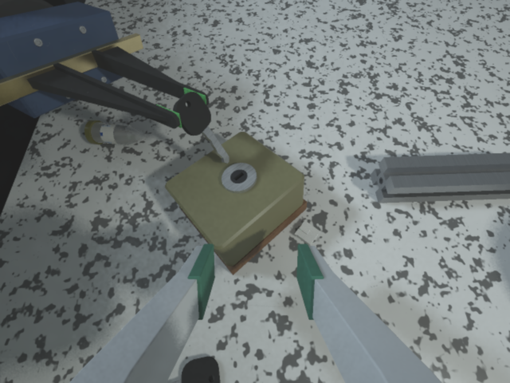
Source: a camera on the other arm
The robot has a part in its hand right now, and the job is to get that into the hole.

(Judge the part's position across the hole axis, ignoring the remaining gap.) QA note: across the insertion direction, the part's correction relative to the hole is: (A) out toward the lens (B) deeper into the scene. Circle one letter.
A
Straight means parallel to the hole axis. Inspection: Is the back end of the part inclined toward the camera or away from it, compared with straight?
The back end is inclined 16.4° away from the camera.
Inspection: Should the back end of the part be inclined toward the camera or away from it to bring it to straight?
The back end should be inclined 16.4° toward the camera.
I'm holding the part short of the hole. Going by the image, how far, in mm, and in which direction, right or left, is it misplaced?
5 mm, left
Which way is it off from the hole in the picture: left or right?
Left
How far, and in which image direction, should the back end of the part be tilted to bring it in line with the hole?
14.3° to the right
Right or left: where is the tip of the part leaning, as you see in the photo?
right
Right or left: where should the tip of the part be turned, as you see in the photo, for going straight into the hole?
left
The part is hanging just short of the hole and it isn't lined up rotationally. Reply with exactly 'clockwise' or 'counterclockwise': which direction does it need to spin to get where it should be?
clockwise
